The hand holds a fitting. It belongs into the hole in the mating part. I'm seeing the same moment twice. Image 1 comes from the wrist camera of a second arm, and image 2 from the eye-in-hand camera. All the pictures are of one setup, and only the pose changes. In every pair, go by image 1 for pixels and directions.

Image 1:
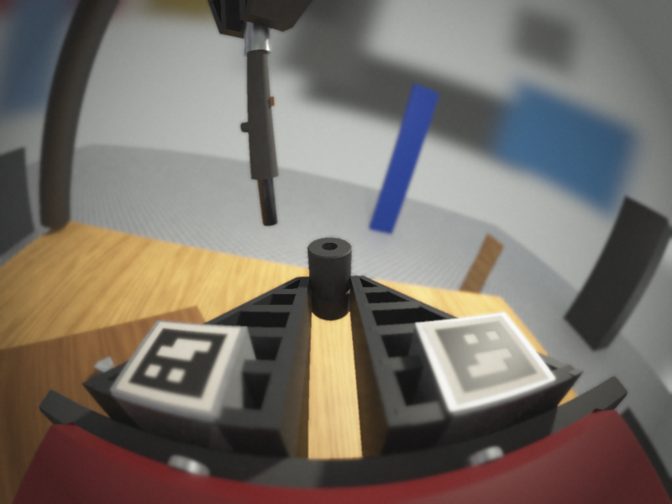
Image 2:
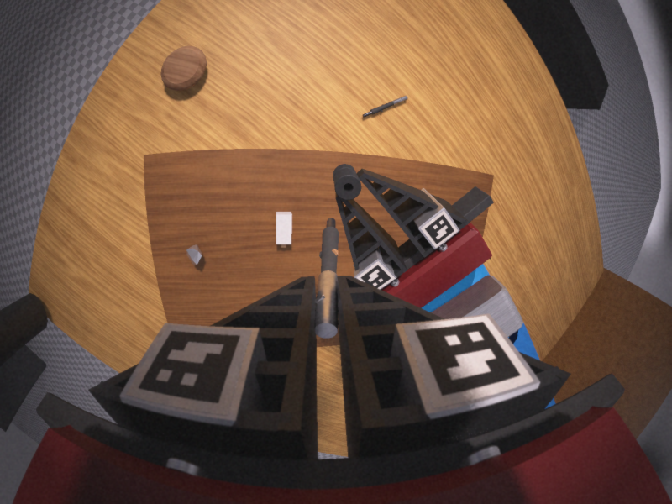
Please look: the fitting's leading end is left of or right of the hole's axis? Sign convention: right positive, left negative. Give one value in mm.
-15

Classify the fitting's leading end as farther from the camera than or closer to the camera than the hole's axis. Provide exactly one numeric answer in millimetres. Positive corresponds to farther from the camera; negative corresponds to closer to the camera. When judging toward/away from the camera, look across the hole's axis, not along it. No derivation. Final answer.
-2

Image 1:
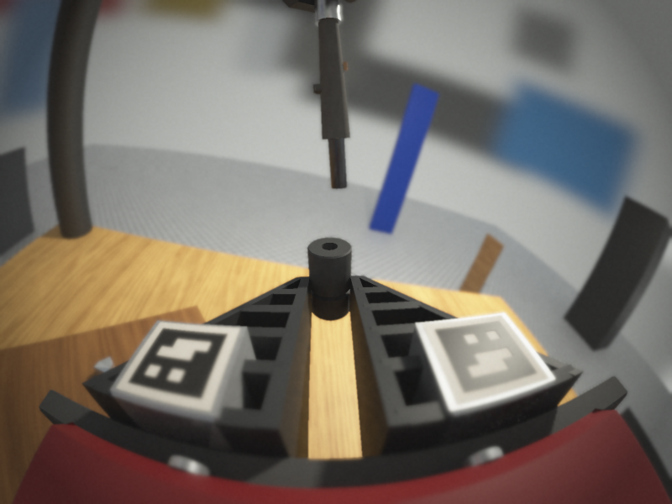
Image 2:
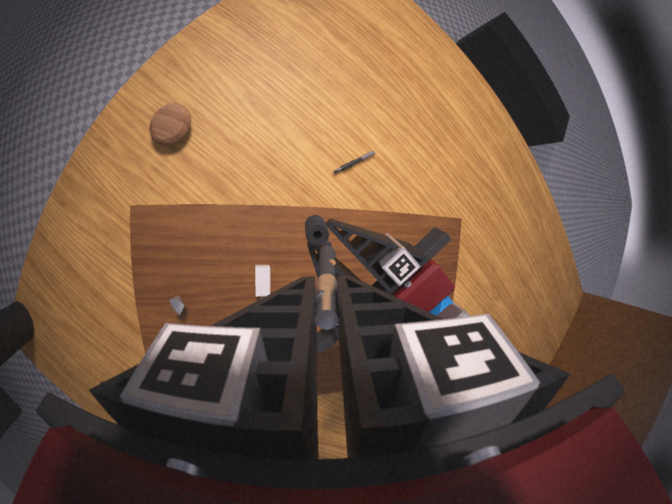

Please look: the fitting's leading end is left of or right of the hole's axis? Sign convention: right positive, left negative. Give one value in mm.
3

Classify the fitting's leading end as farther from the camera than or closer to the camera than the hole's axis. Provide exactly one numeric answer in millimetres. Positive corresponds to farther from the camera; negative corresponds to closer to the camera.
-2

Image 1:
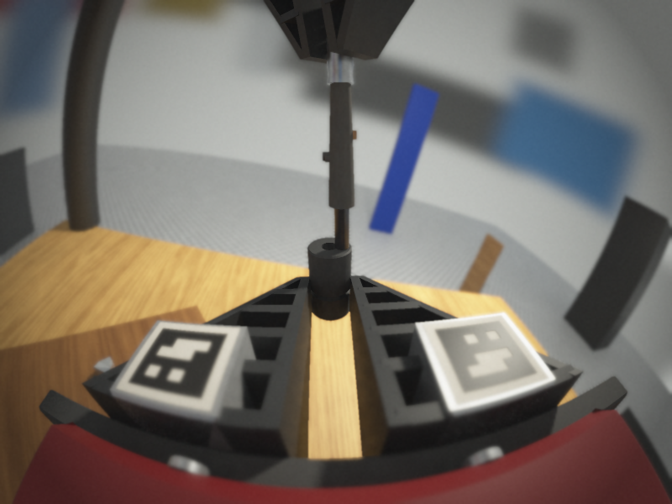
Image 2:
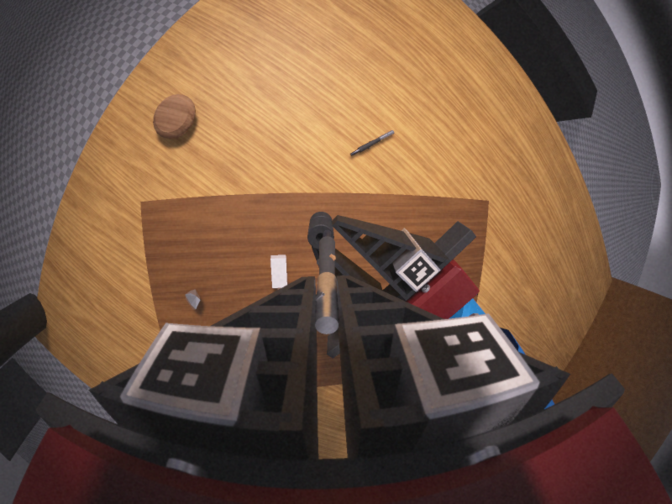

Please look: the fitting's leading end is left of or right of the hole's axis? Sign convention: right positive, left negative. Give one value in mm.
3

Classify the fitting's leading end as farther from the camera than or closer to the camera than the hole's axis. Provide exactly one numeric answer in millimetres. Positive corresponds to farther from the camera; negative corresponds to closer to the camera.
-1

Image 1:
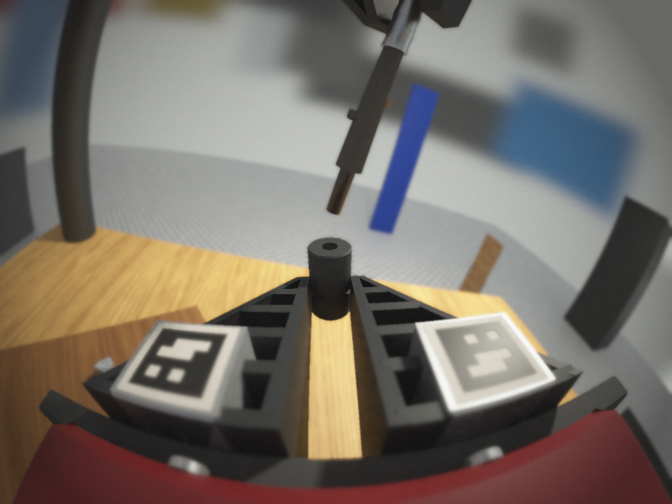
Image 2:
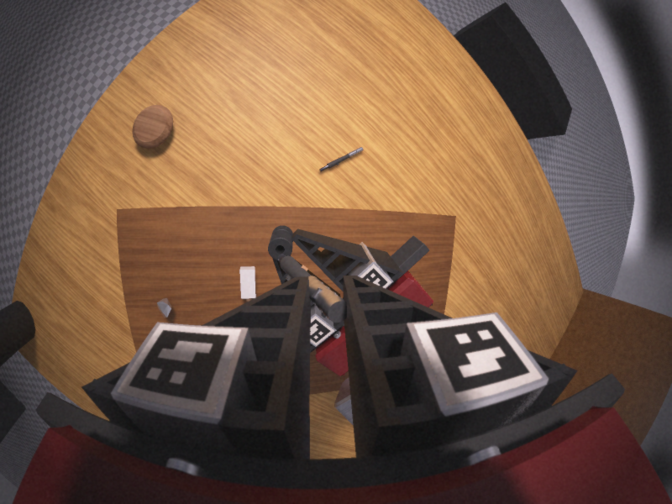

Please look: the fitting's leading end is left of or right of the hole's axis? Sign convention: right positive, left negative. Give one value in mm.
1

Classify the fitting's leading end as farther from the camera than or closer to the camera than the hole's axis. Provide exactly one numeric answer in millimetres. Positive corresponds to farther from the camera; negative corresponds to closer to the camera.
-1

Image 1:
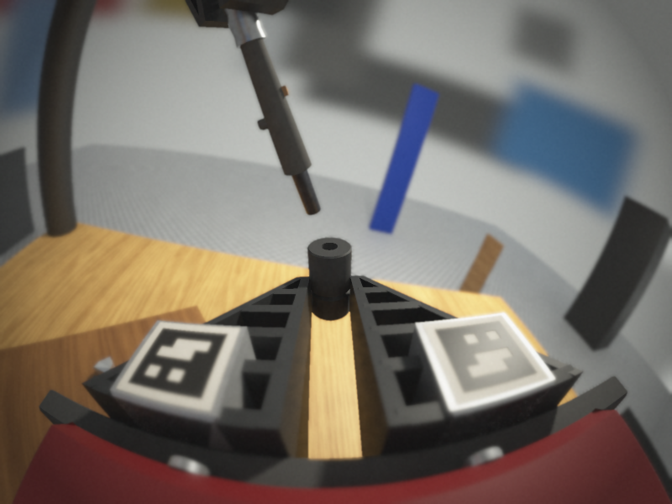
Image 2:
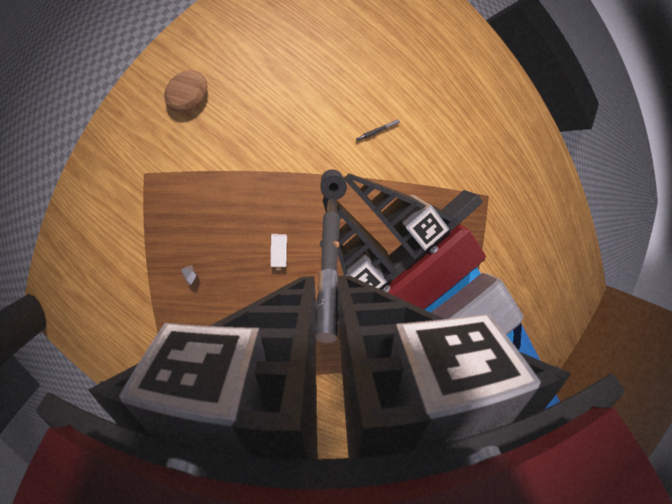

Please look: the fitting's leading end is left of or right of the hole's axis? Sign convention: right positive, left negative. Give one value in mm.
-4

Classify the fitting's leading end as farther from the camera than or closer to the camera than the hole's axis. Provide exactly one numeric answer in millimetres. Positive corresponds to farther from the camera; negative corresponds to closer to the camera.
-2
